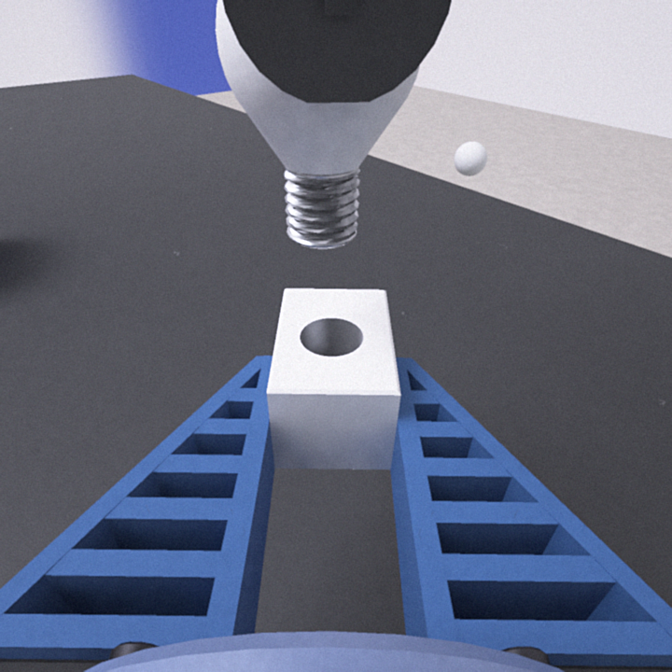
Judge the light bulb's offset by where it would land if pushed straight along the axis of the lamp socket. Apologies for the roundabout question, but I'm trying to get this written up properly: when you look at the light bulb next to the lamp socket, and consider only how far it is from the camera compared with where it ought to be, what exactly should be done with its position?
Move it closer to the camera

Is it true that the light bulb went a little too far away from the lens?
Yes

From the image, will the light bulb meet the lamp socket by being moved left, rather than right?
No

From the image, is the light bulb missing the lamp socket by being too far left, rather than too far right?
Yes

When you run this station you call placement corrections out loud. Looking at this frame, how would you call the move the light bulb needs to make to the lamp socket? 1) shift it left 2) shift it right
2
